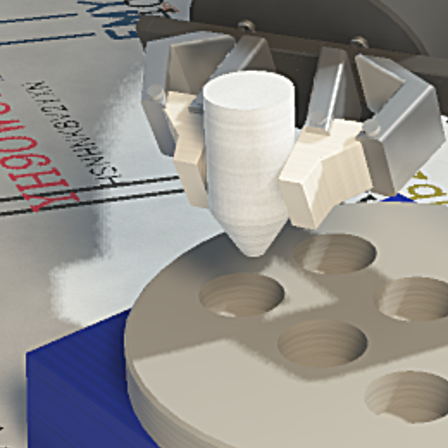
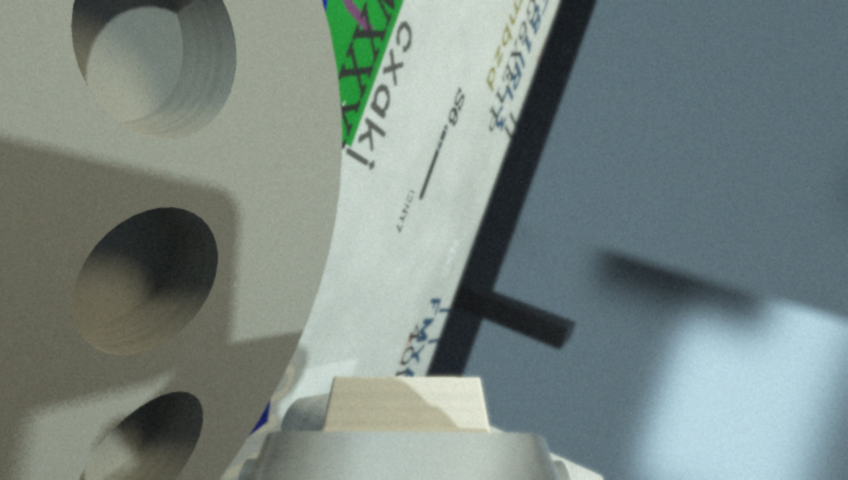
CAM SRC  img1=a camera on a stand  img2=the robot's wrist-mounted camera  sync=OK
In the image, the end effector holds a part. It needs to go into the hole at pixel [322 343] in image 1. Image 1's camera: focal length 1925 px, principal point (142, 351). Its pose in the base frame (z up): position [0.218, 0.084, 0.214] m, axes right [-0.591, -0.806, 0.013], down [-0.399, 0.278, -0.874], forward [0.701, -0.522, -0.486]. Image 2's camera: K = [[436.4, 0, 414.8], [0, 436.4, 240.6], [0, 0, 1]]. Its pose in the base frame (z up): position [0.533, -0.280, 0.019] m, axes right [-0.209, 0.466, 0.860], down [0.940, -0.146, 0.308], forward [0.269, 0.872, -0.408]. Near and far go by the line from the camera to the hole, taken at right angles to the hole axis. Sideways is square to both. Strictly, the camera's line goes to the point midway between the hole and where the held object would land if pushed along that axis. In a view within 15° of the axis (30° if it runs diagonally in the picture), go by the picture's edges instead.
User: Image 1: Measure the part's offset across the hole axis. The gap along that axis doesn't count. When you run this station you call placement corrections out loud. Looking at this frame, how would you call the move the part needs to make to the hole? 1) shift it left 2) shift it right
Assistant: 2
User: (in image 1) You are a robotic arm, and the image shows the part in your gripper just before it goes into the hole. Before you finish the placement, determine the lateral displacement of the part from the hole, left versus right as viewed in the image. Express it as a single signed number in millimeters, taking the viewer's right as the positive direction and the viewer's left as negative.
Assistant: -18.4 mm
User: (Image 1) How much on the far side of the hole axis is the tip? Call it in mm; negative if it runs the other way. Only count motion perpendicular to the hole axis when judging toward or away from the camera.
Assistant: 9.8
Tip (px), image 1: (253, 251)
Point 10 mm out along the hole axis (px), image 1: (322, 312)
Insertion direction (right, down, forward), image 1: [0.06, 0.84, 0.53]
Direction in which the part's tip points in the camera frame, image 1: [0.06, 0.84, 0.53]
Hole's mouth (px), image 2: (156, 281)
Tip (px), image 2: (292, 415)
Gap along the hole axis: 24.6 mm
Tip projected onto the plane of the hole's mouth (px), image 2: (190, 361)
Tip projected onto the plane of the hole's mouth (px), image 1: (256, 326)
